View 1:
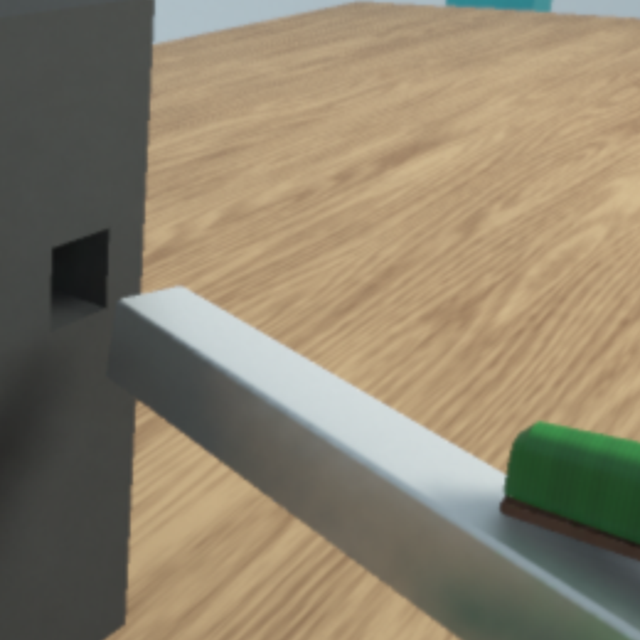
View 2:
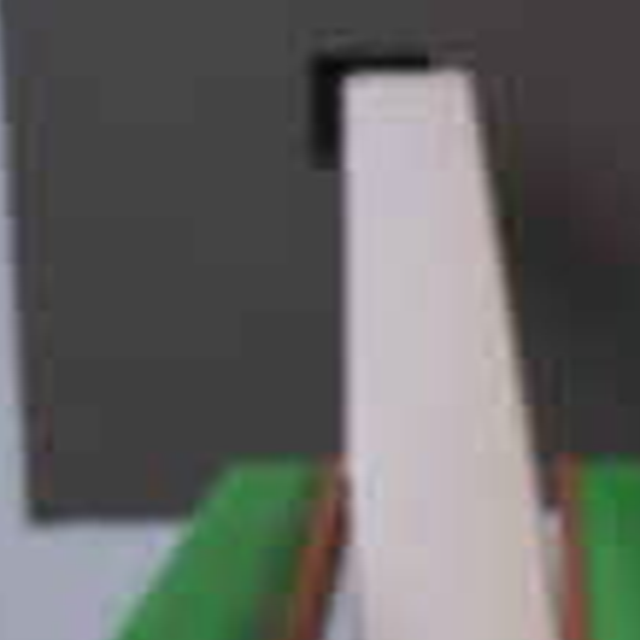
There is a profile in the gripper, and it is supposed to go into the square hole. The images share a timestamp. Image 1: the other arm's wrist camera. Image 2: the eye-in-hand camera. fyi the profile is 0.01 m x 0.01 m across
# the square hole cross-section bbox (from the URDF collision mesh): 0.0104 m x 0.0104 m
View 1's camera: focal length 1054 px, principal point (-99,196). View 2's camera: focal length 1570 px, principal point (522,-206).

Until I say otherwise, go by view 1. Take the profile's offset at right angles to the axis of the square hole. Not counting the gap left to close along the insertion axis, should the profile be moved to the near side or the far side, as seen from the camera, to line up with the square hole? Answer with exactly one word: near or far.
near
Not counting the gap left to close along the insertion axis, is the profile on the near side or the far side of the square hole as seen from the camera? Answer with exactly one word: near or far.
far
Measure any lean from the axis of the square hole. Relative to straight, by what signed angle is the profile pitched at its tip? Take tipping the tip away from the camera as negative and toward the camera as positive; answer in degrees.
-8.1°
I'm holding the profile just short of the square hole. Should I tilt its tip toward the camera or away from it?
Toward the camera.
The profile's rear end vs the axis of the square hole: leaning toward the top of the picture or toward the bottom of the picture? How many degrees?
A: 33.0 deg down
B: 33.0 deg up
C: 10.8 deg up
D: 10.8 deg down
D
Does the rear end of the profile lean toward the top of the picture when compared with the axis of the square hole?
No
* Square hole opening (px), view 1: (80,279)
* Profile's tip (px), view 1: (145,332)
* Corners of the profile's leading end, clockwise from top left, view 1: (116,299), (184,285), (171,362), (105,379)
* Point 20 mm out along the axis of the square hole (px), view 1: (229,328)
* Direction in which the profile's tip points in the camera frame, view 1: [-0.48, -0.34, 0.81]
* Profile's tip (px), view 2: (409,131)
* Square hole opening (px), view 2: (369,110)
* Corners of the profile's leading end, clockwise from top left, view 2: (346,78), (471,73), (471,182), (349,188)
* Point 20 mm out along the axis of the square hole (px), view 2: (343,191)
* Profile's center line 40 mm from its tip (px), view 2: (439,483)
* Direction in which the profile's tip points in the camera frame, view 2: [-0.11, -0.30, 0.95]
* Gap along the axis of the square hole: 8.9 mm
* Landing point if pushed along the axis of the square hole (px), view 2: (417,99)
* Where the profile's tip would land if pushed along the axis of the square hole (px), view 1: (84,310)
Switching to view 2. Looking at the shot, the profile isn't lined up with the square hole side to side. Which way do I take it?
Left
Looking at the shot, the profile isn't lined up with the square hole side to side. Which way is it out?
Right
